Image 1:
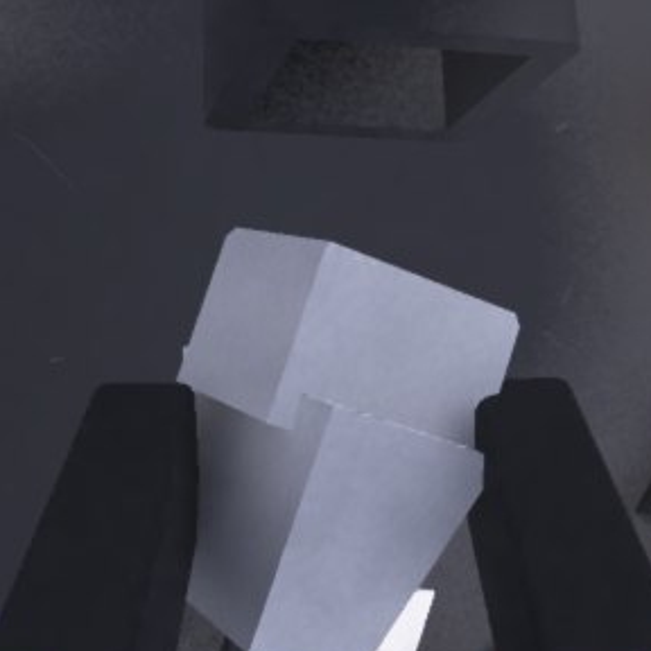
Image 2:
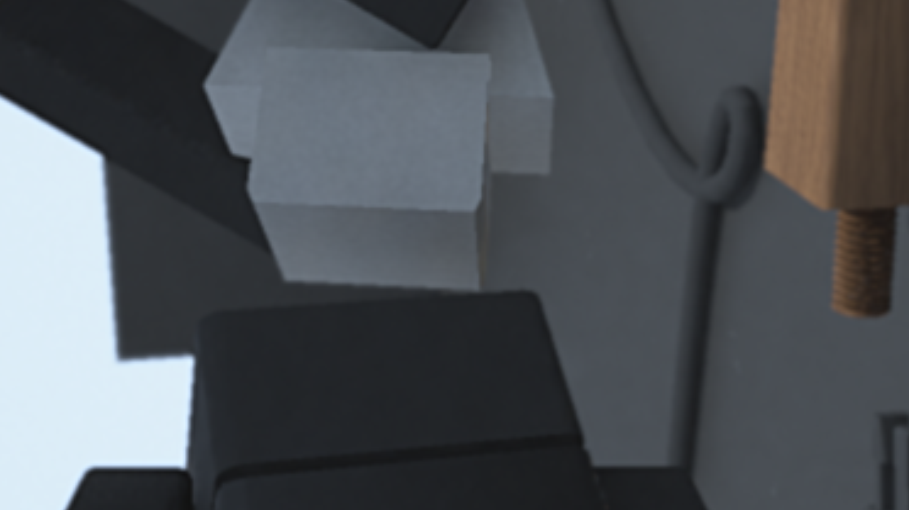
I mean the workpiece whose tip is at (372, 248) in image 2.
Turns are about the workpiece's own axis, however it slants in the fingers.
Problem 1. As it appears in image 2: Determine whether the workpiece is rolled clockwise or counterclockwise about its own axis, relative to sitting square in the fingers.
counterclockwise
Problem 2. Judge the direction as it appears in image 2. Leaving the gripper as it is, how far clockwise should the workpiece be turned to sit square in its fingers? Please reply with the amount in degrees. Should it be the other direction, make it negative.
29
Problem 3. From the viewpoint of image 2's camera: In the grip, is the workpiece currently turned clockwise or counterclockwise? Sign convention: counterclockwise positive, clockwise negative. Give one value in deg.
29
